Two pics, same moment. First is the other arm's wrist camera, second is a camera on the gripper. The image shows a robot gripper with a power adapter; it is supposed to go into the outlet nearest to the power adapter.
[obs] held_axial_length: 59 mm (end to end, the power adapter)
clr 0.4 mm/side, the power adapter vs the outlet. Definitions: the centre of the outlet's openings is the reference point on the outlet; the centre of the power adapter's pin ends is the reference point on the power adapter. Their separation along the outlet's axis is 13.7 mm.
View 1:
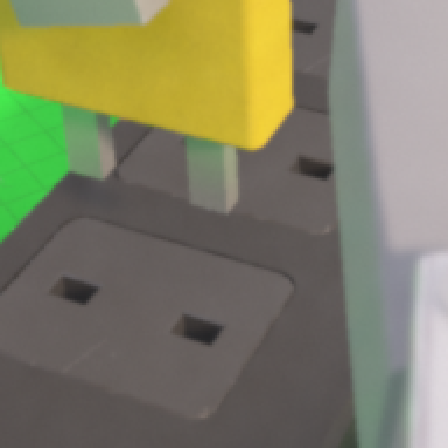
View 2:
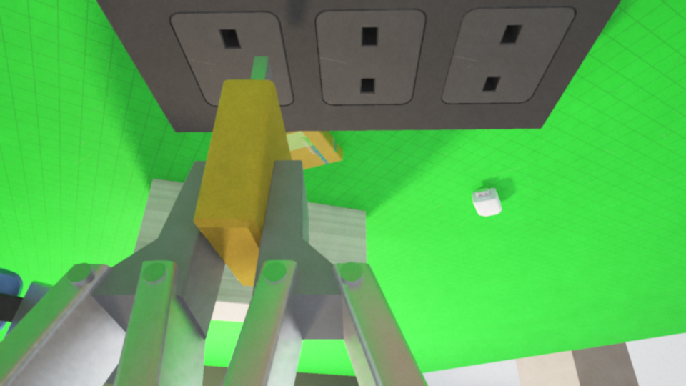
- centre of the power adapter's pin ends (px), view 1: (152, 187)
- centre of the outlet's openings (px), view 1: (133, 307)
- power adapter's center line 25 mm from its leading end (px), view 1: (140, 52)
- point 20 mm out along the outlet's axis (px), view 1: (124, 203)
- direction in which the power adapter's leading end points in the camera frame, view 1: [0.06, 0.86, 0.51]
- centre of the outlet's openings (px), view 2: (238, 65)
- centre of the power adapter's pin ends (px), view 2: (269, 89)
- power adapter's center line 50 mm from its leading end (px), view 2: (249, 230)
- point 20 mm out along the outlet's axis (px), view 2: (230, 110)
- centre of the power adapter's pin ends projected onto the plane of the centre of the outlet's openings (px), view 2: (273, 58)
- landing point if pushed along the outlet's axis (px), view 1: (157, 255)
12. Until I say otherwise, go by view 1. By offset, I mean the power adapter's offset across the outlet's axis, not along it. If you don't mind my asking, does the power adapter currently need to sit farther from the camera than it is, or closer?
closer
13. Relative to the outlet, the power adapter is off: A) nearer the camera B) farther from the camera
B
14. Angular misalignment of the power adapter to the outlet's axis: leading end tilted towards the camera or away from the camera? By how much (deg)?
away, 1°
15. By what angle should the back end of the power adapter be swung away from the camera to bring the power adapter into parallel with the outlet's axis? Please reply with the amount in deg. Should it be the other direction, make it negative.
1
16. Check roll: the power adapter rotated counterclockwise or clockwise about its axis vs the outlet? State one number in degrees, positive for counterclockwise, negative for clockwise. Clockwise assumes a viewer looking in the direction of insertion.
0
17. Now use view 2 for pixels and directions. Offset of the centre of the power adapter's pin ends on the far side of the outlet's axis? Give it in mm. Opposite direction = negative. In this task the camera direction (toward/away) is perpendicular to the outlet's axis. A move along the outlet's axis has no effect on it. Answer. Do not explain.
-6.3
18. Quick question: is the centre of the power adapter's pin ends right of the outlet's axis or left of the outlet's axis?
right
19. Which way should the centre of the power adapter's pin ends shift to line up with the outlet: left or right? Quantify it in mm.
left, 11.3 mm
